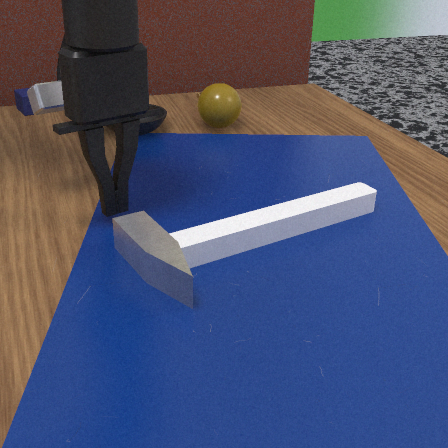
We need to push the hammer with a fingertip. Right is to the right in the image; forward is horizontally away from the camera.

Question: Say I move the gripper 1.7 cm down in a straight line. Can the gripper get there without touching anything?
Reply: No
